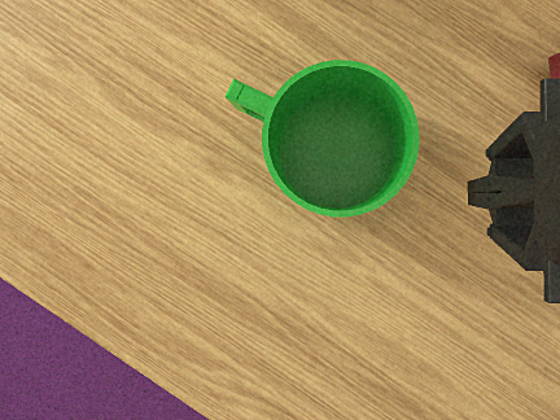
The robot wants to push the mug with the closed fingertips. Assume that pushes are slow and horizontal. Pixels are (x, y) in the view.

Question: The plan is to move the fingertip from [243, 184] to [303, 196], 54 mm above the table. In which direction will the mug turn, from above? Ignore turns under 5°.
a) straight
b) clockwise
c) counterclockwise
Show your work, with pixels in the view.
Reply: In the view, it goes mostly right.
The center of mass is at [330, 142].
The push's line passes below the center of mass.
Pushing right, below the center of mass, turns it counterclockwise.
Answer: c
